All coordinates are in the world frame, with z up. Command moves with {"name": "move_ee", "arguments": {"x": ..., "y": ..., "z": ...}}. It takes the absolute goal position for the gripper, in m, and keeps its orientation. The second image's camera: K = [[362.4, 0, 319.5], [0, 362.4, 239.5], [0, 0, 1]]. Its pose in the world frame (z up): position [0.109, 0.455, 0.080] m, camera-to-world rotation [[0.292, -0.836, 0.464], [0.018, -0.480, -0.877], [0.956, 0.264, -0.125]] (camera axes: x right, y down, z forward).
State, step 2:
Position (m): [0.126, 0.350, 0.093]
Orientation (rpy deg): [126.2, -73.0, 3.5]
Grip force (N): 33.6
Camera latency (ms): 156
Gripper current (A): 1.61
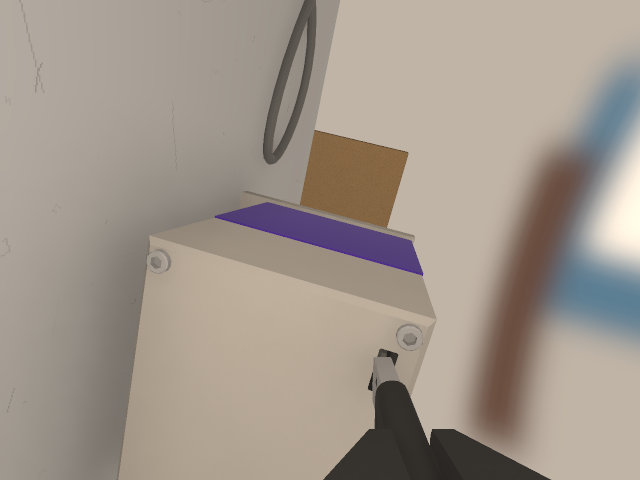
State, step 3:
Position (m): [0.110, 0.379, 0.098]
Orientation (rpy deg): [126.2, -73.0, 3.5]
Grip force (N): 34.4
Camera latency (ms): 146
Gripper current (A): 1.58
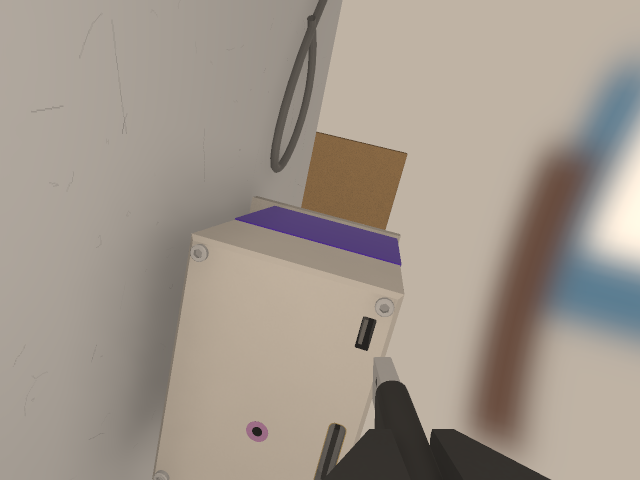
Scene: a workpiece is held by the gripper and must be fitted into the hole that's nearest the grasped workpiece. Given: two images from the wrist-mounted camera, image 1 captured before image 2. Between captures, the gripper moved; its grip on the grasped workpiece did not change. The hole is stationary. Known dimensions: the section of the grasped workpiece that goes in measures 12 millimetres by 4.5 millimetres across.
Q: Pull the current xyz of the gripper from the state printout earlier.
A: [0.110, 0.379, 0.098]
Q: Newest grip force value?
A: 34.4 N
